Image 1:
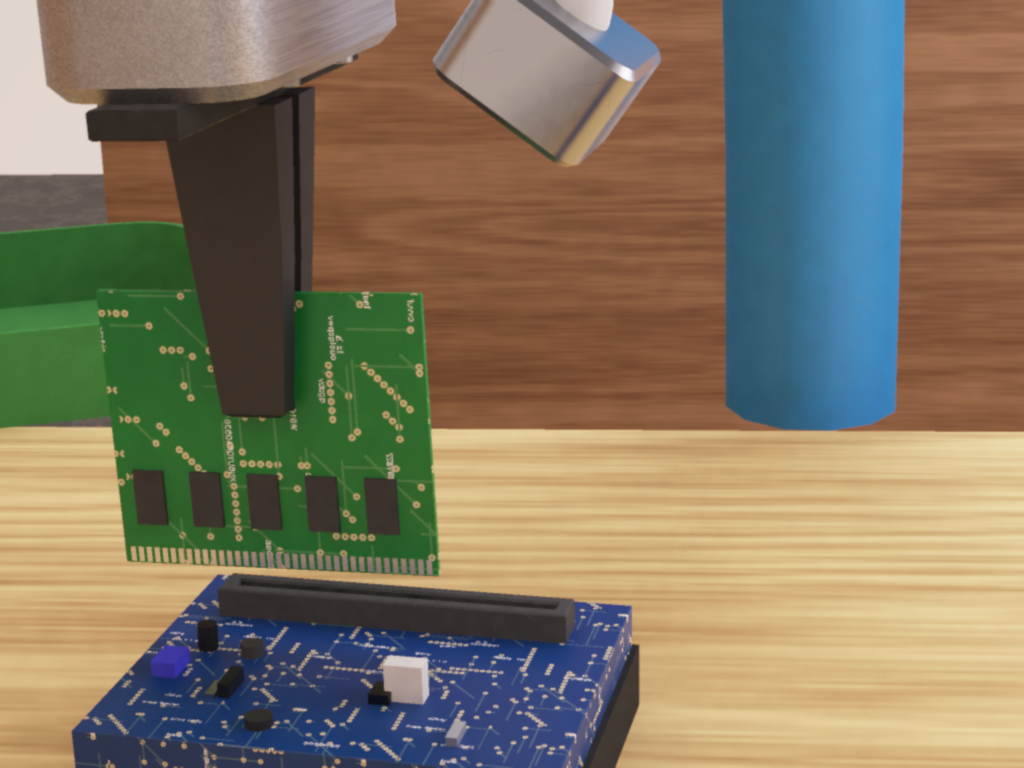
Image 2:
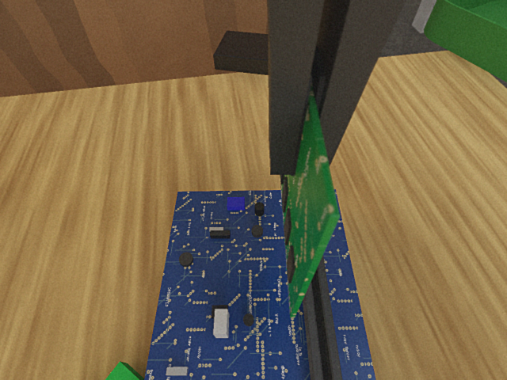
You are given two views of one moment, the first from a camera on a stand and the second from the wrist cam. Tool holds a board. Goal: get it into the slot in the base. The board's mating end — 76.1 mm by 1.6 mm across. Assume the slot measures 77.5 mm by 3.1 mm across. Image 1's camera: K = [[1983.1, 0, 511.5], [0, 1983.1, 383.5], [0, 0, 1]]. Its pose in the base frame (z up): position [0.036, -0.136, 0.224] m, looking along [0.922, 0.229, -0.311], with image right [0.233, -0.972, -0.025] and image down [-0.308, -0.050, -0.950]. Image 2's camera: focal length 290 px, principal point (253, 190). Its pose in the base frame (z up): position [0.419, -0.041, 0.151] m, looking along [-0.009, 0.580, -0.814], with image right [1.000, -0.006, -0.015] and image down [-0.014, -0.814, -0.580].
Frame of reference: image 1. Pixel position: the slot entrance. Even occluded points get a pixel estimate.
(394, 593)

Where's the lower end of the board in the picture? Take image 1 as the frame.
(281, 567)

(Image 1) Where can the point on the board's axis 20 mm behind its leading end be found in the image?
(273, 486)

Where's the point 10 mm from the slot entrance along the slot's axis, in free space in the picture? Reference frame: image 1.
(392, 553)

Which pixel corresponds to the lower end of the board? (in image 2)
(284, 222)

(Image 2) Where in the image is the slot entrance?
(315, 284)

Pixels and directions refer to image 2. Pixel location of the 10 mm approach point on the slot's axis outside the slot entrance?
(320, 275)

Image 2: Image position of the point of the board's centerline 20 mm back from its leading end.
(289, 194)

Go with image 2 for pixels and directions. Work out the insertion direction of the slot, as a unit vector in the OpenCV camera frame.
[0.02, 0.58, 0.81]

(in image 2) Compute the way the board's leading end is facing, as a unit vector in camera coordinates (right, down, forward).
[0.00, 0.61, 0.80]

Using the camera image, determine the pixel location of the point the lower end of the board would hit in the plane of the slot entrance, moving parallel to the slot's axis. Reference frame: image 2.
(283, 232)

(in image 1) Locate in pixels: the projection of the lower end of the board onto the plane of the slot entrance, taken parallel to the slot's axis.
(283, 605)

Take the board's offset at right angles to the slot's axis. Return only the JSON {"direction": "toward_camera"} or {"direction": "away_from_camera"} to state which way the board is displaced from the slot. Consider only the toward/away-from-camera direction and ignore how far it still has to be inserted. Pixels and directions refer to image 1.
{"direction": "toward_camera"}

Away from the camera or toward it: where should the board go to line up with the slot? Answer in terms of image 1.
Away from it

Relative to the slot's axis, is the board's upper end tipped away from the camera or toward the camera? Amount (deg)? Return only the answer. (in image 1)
1 degree away

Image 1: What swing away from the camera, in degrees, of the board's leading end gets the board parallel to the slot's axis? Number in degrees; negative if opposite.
+1

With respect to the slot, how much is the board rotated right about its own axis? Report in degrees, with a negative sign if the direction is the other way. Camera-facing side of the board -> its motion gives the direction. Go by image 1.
0

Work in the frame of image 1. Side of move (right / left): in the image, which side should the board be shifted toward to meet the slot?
Right

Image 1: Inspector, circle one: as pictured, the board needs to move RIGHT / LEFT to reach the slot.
Right

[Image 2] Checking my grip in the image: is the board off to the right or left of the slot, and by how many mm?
Left, 18.8 mm

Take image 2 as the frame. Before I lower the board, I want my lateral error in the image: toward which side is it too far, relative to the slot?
The left.
